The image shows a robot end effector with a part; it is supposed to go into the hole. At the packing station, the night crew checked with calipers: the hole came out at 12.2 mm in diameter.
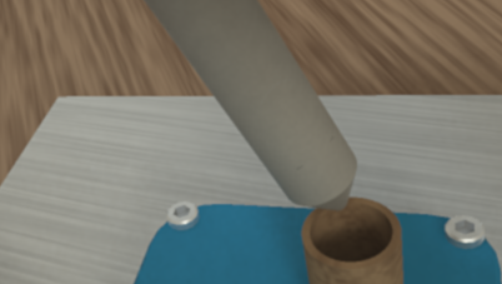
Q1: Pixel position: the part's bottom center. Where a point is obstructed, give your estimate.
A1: (339, 204)
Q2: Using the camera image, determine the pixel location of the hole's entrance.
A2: (350, 231)
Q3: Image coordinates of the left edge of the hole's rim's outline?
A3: (309, 233)
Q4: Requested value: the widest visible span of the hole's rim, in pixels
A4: 83
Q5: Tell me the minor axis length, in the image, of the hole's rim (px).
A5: 59
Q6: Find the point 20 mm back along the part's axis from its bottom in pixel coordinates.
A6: (281, 117)
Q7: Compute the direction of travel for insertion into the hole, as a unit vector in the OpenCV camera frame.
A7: [0.22, 0.78, 0.59]
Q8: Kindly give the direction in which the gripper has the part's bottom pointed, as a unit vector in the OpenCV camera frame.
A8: [0.54, 0.68, 0.51]
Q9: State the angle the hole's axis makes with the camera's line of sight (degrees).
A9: 43
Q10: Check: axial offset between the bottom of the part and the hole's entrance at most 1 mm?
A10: Yes
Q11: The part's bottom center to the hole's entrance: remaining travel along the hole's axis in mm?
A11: 0.6 mm
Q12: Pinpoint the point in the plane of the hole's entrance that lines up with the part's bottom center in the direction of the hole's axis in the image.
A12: (340, 207)
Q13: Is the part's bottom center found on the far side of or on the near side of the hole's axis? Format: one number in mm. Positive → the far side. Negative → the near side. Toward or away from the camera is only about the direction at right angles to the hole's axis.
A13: 5.3
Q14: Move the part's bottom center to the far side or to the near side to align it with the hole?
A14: Near side
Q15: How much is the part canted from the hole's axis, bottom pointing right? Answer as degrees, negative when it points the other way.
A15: 20
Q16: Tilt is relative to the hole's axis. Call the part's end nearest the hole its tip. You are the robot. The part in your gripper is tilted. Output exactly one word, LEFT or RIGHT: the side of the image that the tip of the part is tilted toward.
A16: RIGHT
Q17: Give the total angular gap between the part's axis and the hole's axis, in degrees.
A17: 20
